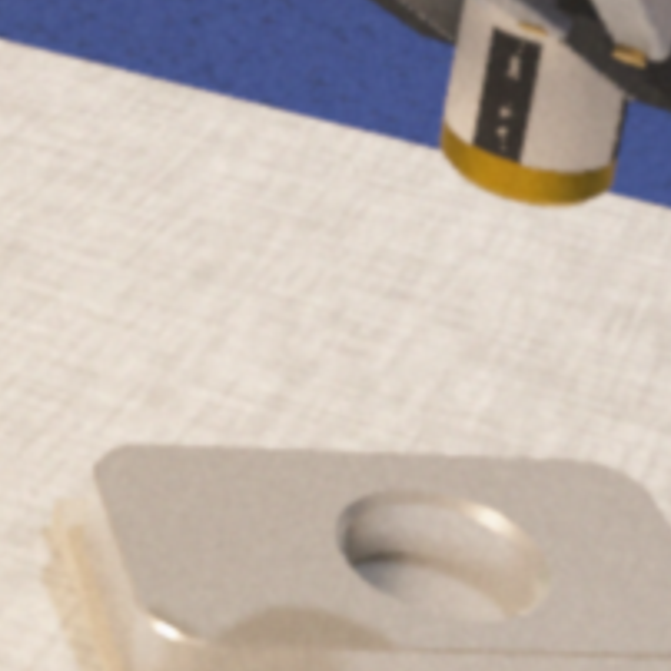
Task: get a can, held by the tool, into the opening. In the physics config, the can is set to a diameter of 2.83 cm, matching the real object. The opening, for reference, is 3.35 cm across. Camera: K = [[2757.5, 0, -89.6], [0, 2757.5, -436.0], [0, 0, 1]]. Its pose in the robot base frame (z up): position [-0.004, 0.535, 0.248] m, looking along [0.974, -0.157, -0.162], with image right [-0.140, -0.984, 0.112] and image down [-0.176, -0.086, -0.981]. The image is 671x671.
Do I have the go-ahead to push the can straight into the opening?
Yes. It's lined up and straight, so guide it straight in.
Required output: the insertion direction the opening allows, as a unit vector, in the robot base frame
[0.09, 0.00, -1.00]
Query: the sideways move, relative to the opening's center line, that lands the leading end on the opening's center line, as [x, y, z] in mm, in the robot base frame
[0.4, 1.0, 0.0]
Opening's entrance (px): (442, 553)
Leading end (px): (523, 172)
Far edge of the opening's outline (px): (452, 502)
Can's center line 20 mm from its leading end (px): (545, 60)
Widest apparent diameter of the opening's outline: 202 px
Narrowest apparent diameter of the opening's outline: 107 px
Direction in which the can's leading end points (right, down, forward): [-0.12, 0.96, 0.24]
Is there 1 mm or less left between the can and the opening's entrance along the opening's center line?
No
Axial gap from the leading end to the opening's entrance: 72.1 mm
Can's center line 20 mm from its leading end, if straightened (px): (545, 60)
